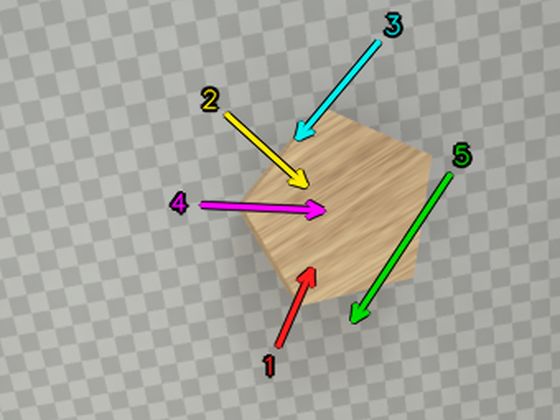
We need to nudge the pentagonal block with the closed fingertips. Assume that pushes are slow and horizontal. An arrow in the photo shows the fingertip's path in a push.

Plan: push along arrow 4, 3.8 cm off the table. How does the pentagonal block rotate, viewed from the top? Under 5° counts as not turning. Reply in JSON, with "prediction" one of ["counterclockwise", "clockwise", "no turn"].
{"prediction": "no turn"}
